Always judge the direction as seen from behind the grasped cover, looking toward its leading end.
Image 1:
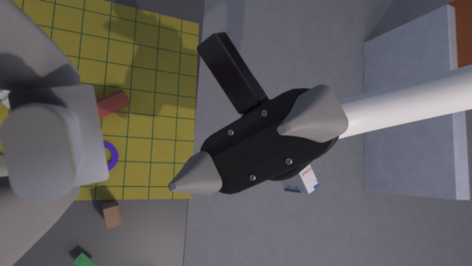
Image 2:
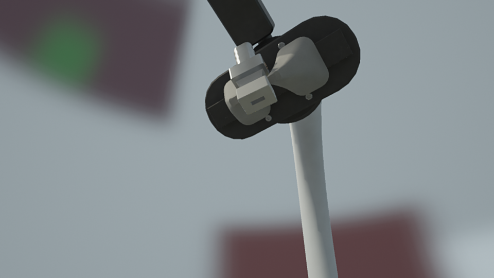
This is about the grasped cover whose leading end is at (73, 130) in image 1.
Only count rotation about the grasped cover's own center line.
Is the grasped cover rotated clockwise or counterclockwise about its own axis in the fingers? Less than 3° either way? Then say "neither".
Counterclockwise
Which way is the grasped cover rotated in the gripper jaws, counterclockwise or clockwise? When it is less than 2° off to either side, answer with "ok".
Counterclockwise
